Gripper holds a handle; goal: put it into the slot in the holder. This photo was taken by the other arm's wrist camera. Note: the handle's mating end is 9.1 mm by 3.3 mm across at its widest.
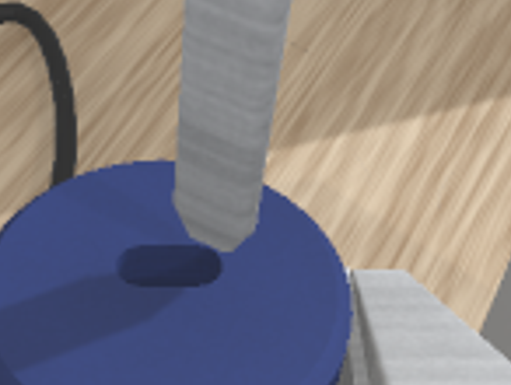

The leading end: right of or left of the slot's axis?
right

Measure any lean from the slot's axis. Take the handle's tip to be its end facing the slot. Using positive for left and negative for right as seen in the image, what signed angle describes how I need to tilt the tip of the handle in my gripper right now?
-2°

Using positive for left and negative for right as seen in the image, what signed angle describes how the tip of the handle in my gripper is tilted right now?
2°

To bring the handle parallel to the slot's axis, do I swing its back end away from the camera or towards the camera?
away

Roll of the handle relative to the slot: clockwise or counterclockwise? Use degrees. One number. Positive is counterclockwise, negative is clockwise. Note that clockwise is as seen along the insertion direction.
-31

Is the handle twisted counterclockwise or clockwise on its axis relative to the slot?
clockwise
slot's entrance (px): (169, 265)
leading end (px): (211, 238)
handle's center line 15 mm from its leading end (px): (222, 132)
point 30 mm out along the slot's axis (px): (171, 31)
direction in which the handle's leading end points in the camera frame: [-0.03, 0.54, 0.84]
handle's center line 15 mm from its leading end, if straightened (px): (218, 129)
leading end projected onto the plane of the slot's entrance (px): (210, 264)
